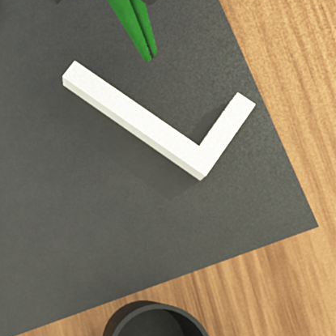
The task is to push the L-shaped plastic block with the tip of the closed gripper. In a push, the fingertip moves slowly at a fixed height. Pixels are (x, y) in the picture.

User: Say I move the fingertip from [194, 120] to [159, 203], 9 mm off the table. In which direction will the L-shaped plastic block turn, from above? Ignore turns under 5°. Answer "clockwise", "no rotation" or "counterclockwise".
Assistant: clockwise
